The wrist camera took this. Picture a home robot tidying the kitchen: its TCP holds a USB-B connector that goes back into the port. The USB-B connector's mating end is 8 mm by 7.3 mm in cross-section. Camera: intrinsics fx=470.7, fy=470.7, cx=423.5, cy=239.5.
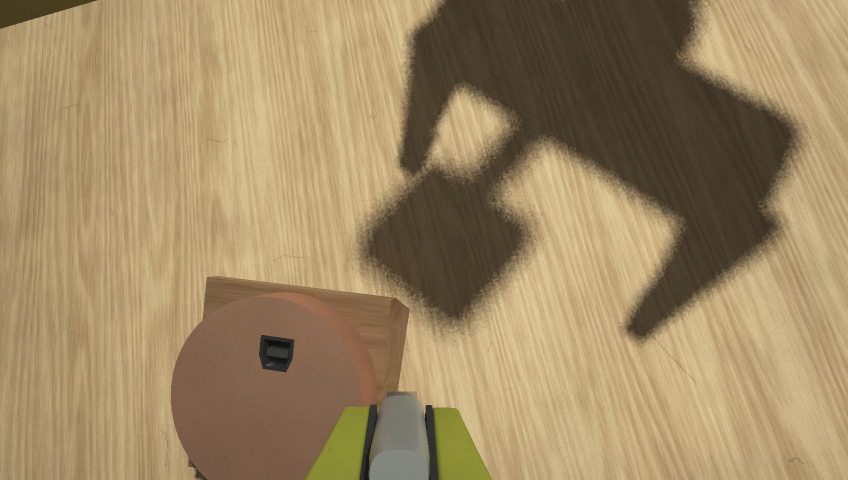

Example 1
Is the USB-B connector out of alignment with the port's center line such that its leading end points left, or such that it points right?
Left
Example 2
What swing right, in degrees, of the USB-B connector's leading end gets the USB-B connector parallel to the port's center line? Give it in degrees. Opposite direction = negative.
12
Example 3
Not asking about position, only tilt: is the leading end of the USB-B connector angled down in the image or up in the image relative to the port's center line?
Down
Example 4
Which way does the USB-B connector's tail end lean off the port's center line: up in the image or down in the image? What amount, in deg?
Up, 4°
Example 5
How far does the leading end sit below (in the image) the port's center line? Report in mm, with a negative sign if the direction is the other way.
12.2
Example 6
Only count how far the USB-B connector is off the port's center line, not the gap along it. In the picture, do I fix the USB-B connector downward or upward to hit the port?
Fix it upward in the picture.
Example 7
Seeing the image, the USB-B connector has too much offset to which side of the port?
The right
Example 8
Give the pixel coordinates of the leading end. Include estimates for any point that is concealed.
[401, 405]
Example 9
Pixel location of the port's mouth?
[276, 353]
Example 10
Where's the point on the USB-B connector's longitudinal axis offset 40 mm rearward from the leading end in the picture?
[399, 462]
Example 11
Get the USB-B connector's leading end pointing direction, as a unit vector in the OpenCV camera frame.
[-0.04, 0.08, 1.00]
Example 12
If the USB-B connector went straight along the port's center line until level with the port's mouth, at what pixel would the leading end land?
[402, 403]
